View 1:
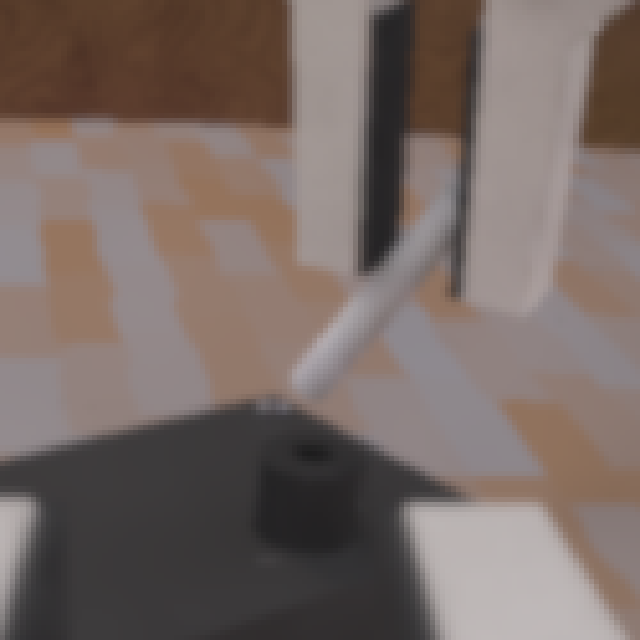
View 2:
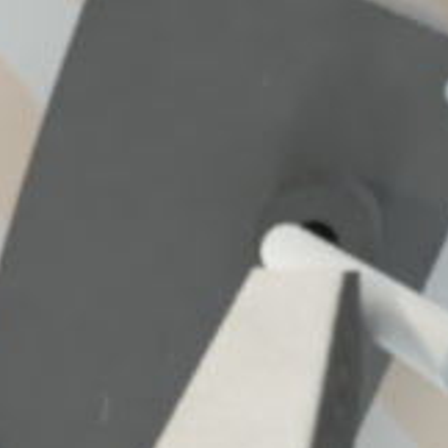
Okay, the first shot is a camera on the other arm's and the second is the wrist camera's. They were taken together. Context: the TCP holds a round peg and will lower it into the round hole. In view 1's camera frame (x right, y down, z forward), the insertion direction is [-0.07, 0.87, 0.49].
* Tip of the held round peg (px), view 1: (308, 386)
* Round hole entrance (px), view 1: (313, 453)
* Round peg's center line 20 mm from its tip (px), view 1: (389, 288)
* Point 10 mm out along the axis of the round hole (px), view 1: (320, 386)
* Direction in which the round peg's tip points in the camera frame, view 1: [-0.50, 0.56, 0.66]
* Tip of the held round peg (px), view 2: (285, 249)
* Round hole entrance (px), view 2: (314, 244)
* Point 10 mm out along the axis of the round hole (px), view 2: (305, 265)
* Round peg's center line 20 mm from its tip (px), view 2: (371, 302)
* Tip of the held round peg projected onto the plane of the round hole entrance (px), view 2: (294, 232)
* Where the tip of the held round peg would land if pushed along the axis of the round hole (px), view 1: (302, 445)
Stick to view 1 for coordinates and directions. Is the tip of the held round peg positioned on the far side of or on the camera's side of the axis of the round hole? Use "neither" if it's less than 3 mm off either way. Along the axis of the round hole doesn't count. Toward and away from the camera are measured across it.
neither
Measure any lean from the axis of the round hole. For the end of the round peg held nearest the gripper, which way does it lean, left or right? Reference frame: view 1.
right
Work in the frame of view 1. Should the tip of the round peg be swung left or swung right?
It should be swung right.
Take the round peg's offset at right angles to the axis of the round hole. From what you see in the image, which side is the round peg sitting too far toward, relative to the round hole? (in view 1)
The left
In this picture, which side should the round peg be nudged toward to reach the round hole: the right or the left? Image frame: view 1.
It should be nudged toward the right.
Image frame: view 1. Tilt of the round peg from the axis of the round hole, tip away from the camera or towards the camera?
Away
